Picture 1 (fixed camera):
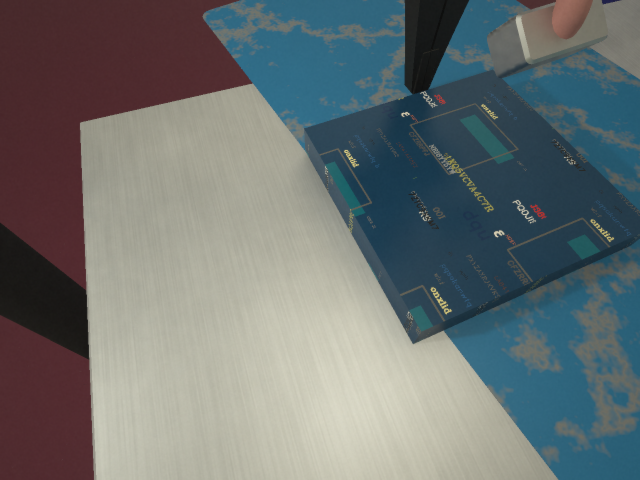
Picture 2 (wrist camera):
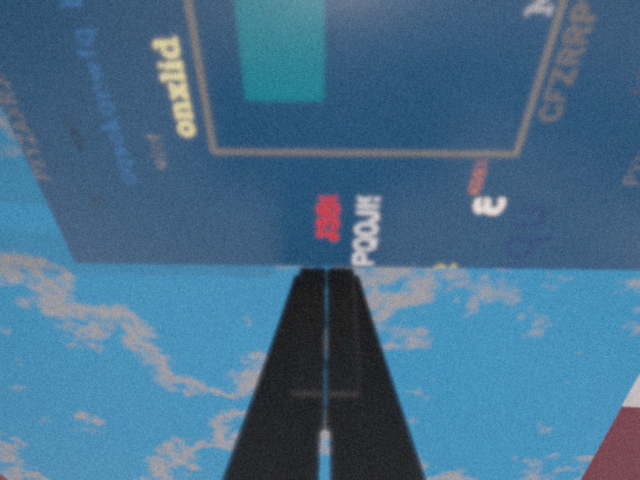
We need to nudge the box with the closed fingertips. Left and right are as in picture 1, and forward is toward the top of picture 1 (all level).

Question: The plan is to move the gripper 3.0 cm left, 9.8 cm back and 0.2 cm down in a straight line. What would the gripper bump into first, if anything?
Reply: The box
